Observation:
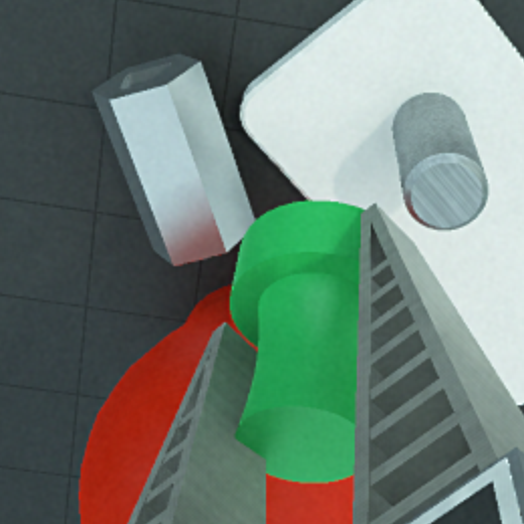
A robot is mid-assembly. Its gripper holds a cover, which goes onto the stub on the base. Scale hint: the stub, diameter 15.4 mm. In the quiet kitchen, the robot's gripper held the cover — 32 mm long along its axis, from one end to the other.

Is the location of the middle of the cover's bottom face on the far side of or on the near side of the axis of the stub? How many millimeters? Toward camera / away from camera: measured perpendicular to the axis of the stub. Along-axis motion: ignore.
6.4 mm to the near side

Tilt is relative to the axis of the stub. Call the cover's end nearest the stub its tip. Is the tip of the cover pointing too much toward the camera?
Yes
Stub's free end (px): (446, 195)
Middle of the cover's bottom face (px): (326, 260)
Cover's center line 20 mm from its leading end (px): (312, 368)
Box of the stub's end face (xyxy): [411, 162, 482, 227]
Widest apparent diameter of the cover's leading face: 173 px
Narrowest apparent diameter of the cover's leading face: 115 px
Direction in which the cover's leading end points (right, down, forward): [0.09, -0.69, 0.72]
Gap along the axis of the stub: 30.6 mm
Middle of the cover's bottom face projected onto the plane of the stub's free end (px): (325, 178)
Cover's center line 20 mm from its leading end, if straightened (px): (327, 331)
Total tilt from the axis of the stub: 21°
